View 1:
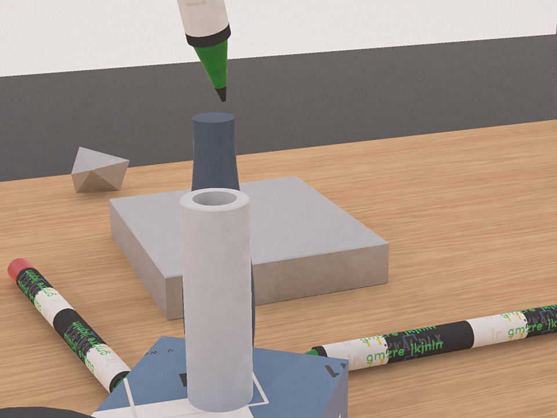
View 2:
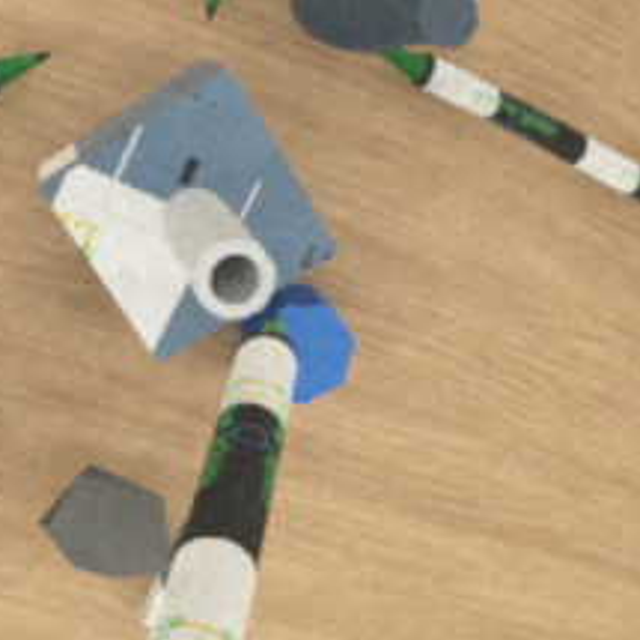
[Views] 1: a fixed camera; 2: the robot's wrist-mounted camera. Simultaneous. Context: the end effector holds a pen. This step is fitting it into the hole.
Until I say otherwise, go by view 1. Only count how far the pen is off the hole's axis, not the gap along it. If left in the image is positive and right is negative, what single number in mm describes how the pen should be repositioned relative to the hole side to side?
+3.0 mm
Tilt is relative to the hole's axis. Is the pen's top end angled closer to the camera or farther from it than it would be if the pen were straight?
It's angled closer to the camera.
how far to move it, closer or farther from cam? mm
closer, 1.8 mm
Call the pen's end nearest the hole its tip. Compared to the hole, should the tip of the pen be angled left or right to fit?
Left.
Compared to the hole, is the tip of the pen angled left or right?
Right.
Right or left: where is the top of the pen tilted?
left
